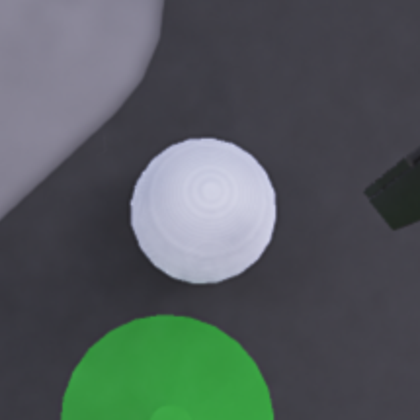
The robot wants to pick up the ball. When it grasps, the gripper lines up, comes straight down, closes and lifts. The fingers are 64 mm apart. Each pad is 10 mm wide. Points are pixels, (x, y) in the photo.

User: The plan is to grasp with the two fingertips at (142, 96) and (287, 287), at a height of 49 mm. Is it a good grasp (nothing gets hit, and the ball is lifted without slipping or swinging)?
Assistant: No.
